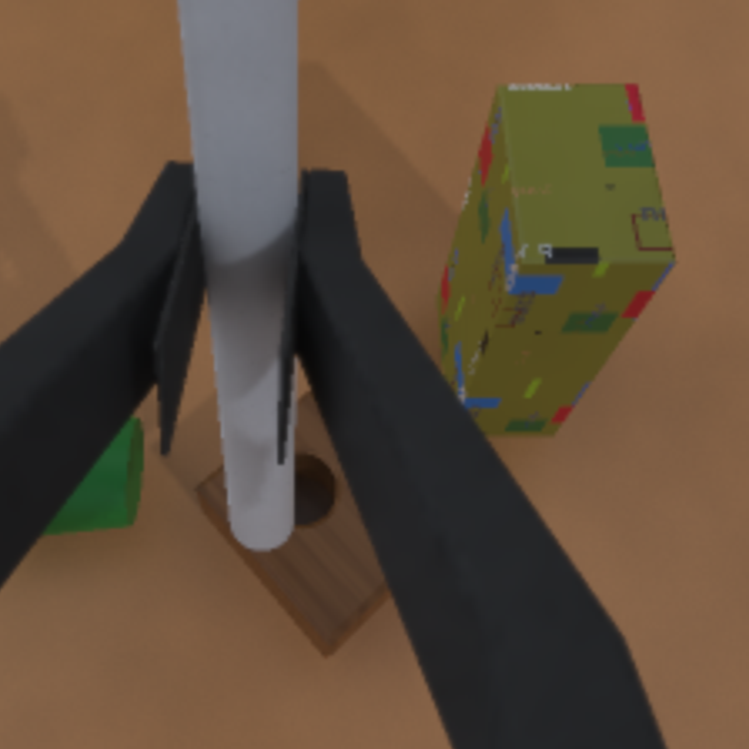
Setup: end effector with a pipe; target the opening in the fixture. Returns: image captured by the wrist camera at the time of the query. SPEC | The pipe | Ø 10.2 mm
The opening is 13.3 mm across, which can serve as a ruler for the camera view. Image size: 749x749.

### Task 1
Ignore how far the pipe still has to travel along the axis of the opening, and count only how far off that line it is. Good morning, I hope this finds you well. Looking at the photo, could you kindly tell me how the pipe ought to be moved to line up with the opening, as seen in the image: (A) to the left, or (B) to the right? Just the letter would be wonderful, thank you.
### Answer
B

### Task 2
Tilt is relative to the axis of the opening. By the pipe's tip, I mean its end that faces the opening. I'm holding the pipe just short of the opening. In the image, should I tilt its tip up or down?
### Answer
Up

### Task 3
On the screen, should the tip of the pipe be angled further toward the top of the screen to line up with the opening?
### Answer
Yes

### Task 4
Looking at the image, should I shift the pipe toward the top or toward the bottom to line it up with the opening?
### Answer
Shift it toward the top of the image.

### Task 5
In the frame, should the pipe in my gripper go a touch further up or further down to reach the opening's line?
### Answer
up

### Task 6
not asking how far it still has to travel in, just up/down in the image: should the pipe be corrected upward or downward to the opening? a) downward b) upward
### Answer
b
